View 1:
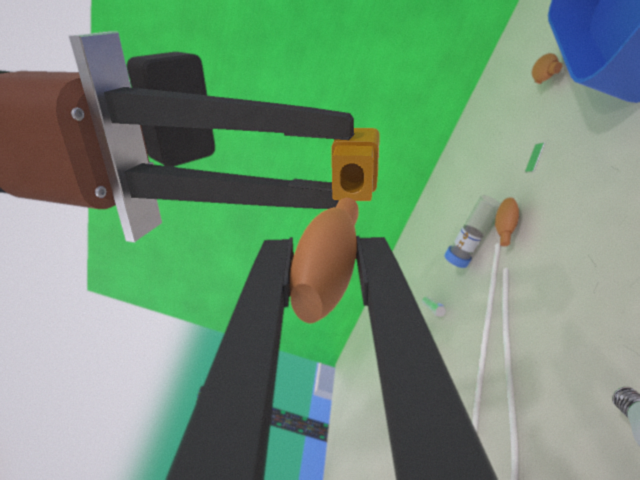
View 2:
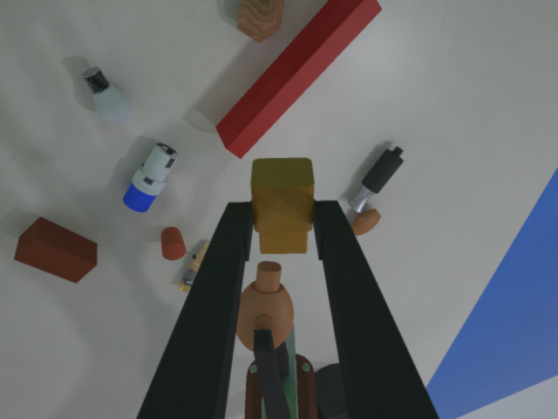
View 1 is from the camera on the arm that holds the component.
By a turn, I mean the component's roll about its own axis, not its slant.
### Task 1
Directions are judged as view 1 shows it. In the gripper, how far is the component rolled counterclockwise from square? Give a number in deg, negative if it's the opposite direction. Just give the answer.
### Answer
2
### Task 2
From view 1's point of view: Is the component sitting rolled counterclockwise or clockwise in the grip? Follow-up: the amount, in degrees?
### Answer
counterclockwise, 2 degrees
